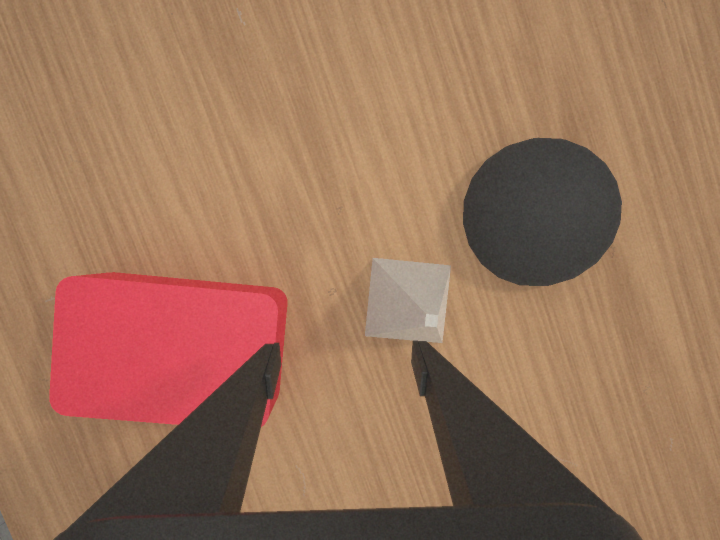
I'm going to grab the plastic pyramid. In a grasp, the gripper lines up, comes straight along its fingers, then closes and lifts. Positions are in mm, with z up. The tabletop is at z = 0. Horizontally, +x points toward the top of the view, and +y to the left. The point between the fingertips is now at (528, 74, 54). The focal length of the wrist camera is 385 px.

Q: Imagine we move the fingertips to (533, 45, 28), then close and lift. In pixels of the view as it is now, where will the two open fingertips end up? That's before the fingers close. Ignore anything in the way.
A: (373, 320) and (477, 319)

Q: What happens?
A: It's held firmly, and lifts cleanly.
